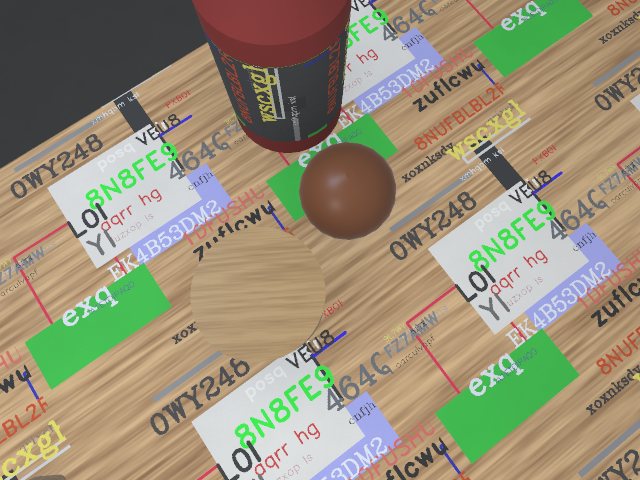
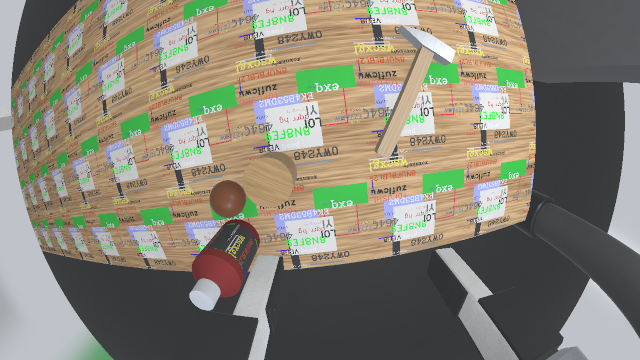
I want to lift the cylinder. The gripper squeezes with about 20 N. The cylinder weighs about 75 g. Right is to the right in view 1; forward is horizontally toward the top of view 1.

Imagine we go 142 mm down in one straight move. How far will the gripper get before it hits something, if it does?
All the way
